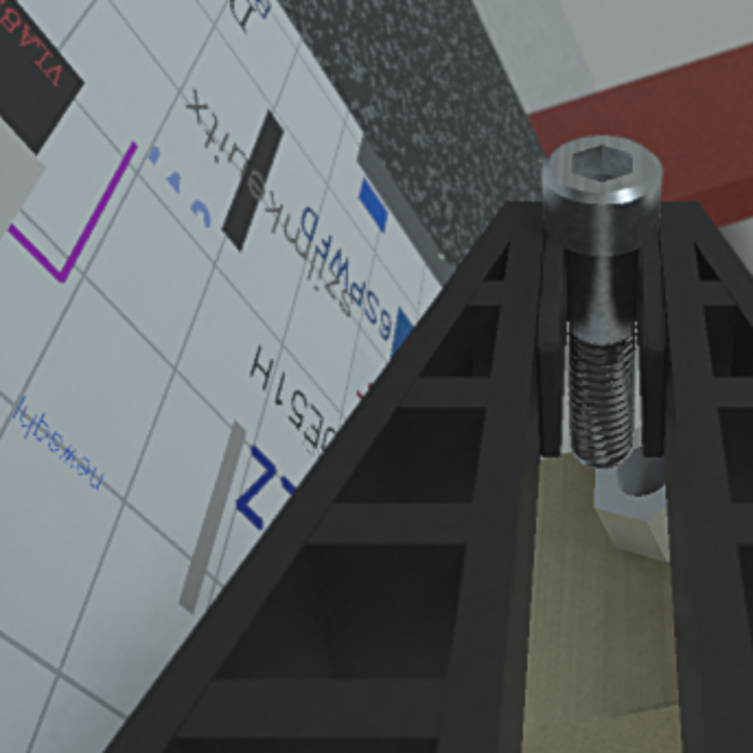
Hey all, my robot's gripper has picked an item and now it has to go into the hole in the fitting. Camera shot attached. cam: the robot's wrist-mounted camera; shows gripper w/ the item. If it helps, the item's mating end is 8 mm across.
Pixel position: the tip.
[601, 445]
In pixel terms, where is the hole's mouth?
[645, 469]
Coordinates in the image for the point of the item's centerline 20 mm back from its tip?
[601, 318]
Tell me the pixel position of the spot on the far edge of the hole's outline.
[634, 449]
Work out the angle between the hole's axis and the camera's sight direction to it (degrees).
45°
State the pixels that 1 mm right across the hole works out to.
7.3
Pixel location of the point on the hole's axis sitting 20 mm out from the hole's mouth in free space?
[595, 366]
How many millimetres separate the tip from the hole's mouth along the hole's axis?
17.5 mm
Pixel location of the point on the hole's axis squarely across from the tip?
[601, 379]
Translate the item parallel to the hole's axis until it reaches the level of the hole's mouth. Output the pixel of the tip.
[648, 538]
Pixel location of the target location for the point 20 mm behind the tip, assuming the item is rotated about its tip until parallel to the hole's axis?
[540, 324]
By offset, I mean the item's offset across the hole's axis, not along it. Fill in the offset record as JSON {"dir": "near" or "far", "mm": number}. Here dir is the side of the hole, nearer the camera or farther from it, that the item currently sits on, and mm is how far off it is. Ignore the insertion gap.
{"dir": "near", "mm": 10.7}
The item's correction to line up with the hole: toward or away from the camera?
Away
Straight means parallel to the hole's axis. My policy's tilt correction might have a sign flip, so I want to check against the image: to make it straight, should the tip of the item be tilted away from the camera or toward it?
The tip should be tilted toward the camera.
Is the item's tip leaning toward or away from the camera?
It's leaning away from the camera.
